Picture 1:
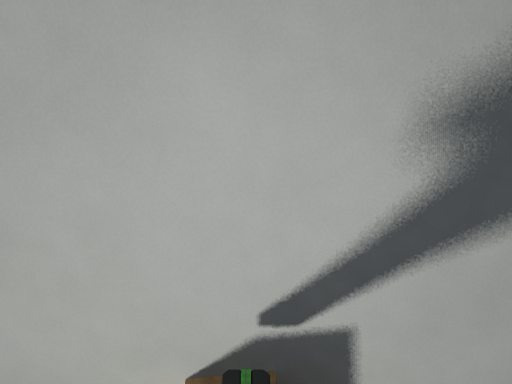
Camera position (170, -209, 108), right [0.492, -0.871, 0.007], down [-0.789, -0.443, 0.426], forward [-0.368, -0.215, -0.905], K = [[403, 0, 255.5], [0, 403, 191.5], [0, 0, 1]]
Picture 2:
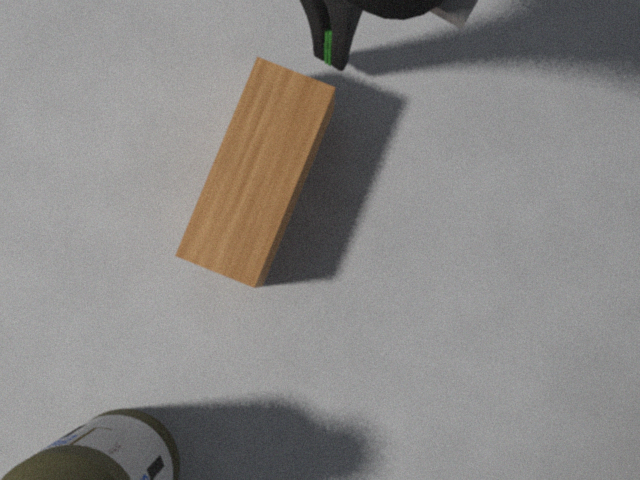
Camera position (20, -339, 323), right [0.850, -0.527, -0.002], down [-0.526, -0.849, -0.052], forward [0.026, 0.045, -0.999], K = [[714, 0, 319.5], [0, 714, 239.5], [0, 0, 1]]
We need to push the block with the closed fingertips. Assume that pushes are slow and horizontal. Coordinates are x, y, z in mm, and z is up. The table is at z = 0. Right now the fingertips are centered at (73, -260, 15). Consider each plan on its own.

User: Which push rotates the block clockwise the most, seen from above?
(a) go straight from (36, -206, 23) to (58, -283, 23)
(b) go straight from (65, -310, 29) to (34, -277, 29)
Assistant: (a)
